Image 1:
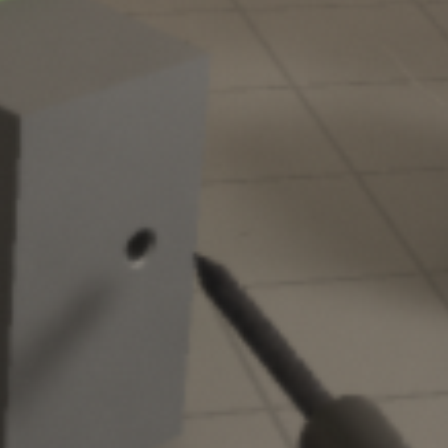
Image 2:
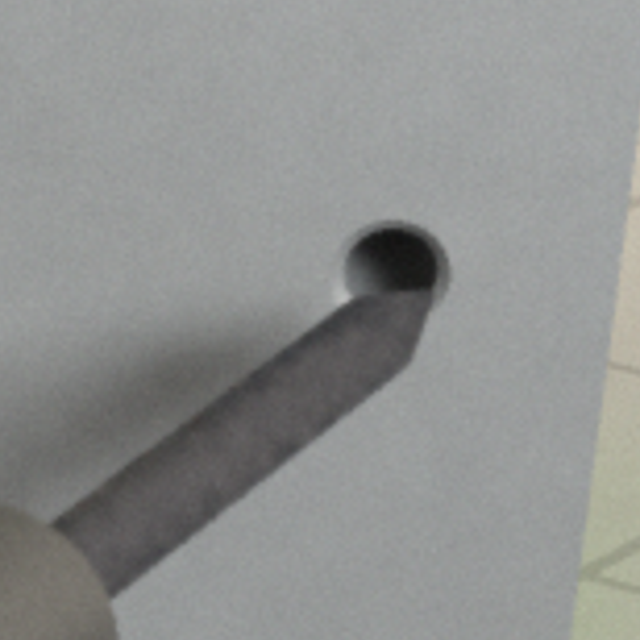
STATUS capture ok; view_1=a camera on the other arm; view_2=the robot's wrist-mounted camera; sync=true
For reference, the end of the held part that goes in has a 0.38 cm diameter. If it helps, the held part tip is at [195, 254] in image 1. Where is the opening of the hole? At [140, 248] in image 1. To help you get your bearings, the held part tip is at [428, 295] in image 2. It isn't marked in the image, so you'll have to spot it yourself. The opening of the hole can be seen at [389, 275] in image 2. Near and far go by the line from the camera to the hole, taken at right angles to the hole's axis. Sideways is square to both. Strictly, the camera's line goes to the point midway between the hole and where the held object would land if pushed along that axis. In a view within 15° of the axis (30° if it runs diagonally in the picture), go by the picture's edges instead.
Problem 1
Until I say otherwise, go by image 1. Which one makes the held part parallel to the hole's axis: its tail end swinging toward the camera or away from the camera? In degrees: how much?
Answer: Away, 16°

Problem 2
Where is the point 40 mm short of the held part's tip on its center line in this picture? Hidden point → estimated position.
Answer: [340, 434]

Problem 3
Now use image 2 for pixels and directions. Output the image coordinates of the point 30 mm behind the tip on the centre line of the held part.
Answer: [115, 535]

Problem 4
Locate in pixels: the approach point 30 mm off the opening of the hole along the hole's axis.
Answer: [365, 507]

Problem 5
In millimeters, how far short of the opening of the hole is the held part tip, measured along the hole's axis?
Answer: 7.7 mm

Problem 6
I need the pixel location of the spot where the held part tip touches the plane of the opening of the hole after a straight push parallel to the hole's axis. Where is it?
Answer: [432, 243]

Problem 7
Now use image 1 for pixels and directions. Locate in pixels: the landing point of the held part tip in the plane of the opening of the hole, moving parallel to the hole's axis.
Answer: [151, 231]

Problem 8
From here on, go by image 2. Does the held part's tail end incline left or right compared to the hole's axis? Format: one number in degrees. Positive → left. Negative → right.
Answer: 21

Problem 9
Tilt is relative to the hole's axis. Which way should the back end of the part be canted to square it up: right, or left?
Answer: It should be canted right.
